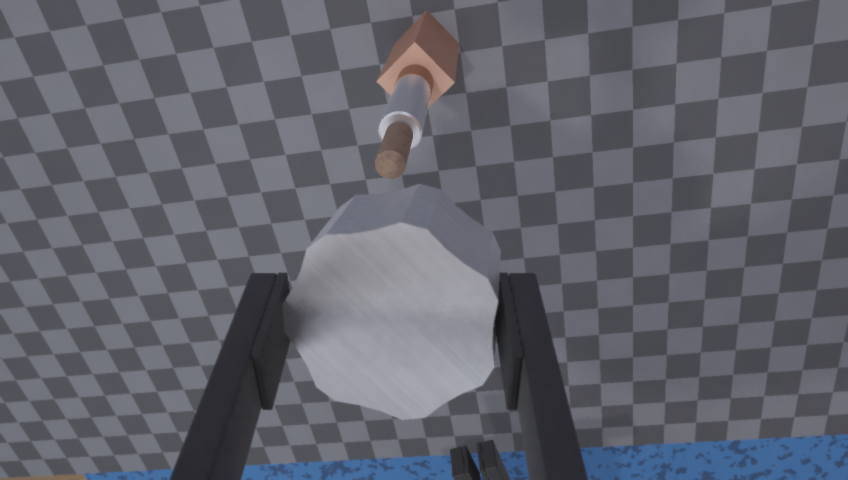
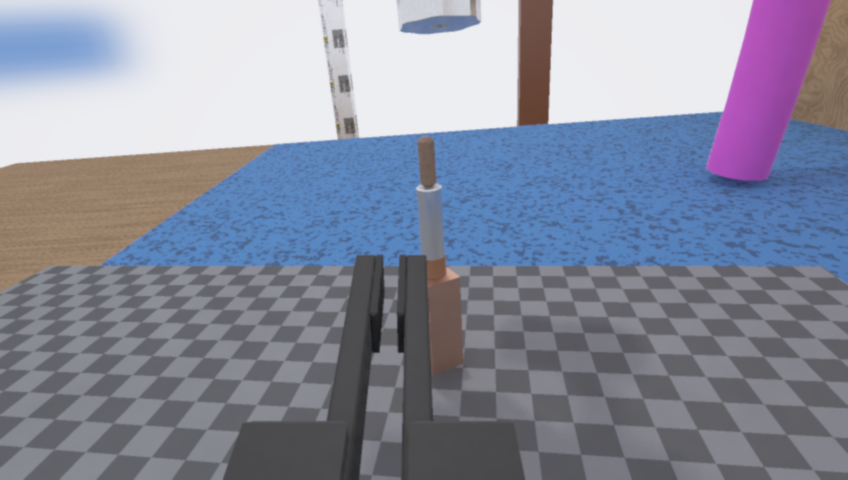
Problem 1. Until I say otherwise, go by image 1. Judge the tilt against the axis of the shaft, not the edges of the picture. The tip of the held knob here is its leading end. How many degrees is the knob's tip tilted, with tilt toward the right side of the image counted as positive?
5°
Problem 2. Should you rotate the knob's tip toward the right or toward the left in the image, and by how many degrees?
Toward the left, 5°
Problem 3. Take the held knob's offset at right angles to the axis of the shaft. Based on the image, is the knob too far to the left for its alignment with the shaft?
No
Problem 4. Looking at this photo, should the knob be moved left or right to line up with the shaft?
It should be moved left.
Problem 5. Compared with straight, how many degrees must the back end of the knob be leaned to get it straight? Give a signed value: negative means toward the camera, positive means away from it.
+8°
